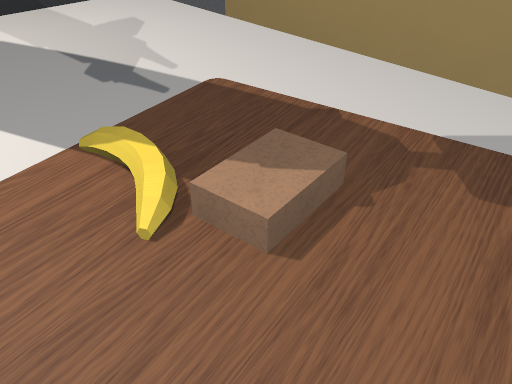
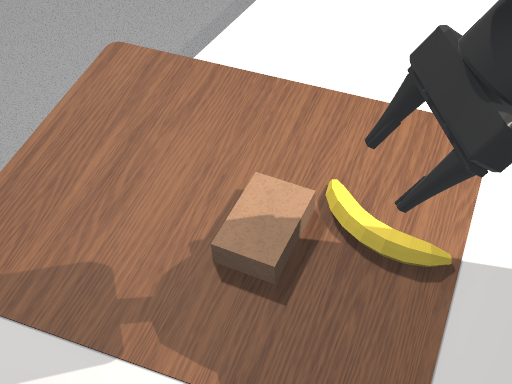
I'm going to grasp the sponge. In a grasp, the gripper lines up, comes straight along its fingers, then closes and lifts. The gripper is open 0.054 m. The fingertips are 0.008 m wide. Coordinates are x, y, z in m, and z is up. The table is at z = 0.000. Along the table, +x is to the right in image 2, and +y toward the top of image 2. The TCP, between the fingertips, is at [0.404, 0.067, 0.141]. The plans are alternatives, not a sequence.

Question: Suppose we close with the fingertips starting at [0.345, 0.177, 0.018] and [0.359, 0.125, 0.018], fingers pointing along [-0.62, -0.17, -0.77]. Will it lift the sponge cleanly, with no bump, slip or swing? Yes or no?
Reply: No

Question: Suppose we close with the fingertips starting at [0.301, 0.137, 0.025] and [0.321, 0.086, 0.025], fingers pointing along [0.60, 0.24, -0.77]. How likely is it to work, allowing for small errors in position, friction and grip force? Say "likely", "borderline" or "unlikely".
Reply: unlikely
